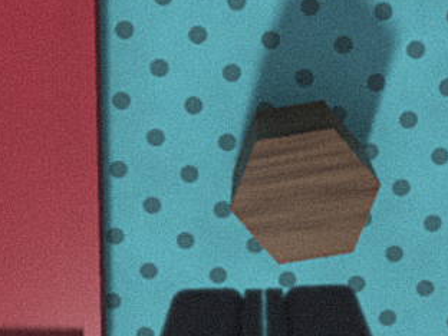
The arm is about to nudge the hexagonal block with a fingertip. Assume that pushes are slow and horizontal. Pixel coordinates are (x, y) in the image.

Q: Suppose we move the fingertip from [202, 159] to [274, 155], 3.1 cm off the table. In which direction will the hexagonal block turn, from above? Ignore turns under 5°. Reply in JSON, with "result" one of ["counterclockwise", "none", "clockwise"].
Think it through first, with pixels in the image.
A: In the image, it goes mostly right.
The center of mass is at [301, 178]. Projected to the push's height, it's at [304, 191].
The push's line passes above the center of mass.
Pushing right, above the center of mass, turns it clockwise.
Answer: {"result": "clockwise"}
